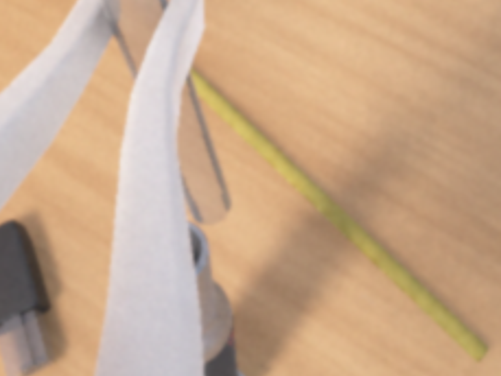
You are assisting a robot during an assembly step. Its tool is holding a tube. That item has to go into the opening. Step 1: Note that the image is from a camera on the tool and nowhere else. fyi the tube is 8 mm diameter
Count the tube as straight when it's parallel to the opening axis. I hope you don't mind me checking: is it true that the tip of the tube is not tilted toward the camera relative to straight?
Yes
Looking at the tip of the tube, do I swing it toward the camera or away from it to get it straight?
Toward
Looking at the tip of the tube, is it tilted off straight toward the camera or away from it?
Away
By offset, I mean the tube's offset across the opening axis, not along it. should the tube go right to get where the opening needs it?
no
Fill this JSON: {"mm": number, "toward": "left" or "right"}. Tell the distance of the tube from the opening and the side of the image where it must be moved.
{"mm": 8, "toward": "left"}
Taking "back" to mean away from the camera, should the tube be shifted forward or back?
forward
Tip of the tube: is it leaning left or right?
Right.
